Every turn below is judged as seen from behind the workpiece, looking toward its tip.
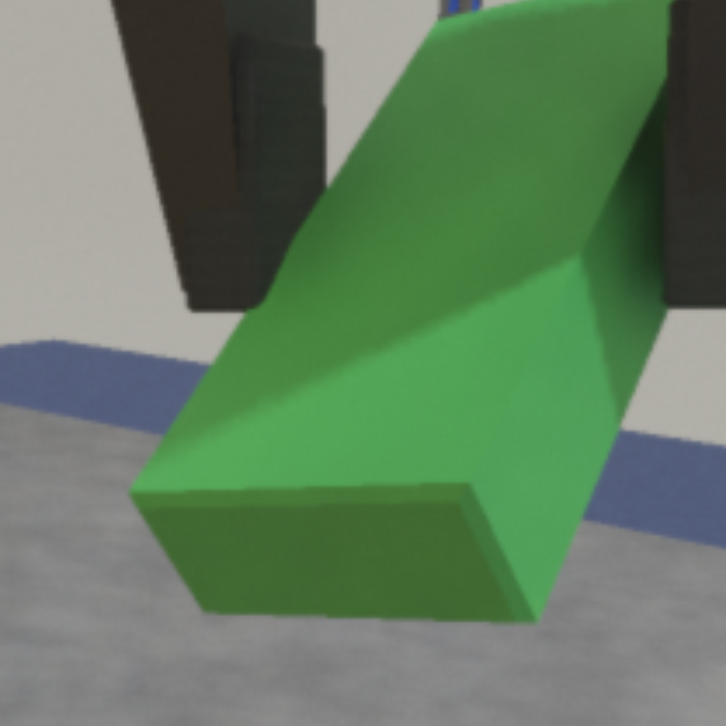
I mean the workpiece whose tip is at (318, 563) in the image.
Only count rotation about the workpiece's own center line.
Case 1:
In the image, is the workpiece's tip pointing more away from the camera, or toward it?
Toward

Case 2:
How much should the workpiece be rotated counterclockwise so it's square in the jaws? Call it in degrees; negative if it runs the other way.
13

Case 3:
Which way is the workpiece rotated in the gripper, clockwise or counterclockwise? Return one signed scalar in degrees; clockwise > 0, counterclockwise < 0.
13
